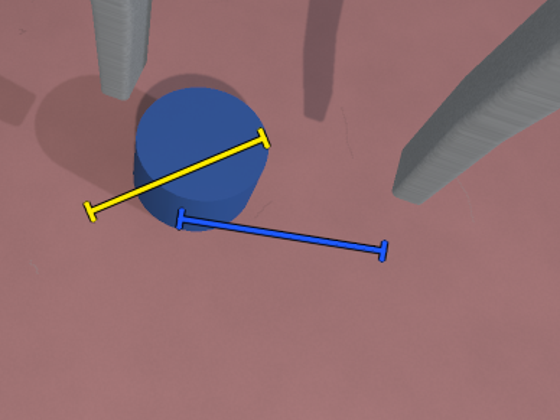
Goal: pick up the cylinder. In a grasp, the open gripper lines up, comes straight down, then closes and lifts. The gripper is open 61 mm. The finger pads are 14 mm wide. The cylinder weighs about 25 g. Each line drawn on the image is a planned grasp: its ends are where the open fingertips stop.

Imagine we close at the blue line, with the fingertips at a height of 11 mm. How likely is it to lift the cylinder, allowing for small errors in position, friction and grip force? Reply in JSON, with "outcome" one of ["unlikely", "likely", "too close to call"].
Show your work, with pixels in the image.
Open fingertips: [180, 218] and [383, 251]
Way in: a finger hits the cylinder at [182, 181].
Answer: {"outcome": "unlikely"}
